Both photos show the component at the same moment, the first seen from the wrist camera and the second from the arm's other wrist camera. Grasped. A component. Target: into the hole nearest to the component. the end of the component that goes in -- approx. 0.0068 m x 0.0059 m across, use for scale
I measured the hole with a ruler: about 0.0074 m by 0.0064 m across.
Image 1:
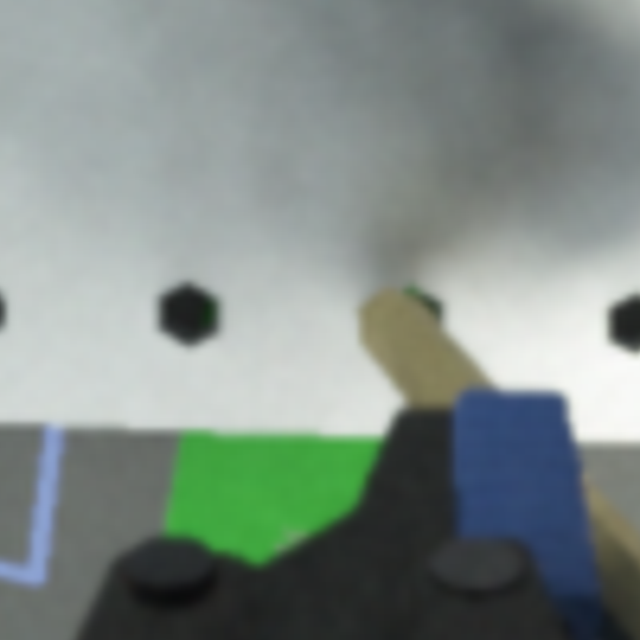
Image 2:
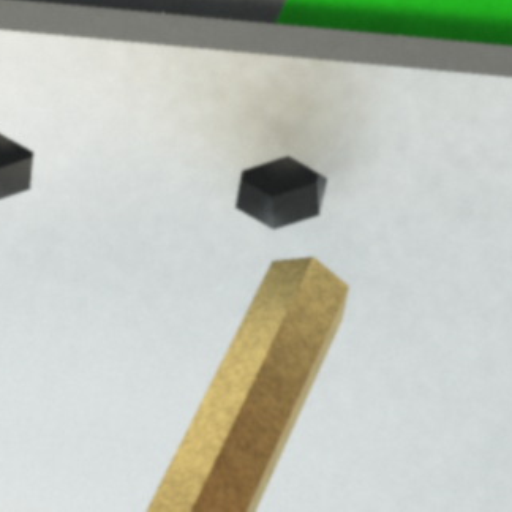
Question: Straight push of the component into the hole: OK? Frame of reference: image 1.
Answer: No. Tilt the component's rear end 21° to the left and 3° further from the camera, pivoting on its tip. Move the component 2.4 mm to the right and 3.0 mm further from the camera. Then push it straight in.
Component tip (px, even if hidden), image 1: (386, 318)
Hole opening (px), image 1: (412, 320)
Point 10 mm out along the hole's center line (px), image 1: (409, 367)
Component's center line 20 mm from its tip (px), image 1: (466, 411)
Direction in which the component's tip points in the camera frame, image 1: [-0.35, -0.33, 0.87]
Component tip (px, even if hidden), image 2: (309, 286)
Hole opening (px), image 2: (281, 193)
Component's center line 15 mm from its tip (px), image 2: (241, 428)
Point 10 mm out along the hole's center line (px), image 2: (286, 286)
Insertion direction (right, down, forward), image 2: [0.02, -0.61, 0.79]
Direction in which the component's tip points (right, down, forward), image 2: [0.37, -0.56, 0.74]
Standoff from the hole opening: 6.4 mm
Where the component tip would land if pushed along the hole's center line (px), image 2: (304, 227)
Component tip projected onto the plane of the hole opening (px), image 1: (388, 290)

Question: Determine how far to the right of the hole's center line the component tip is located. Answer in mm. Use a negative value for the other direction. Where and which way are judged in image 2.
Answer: 1.6

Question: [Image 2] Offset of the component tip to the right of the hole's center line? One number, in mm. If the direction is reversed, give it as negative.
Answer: 1.6
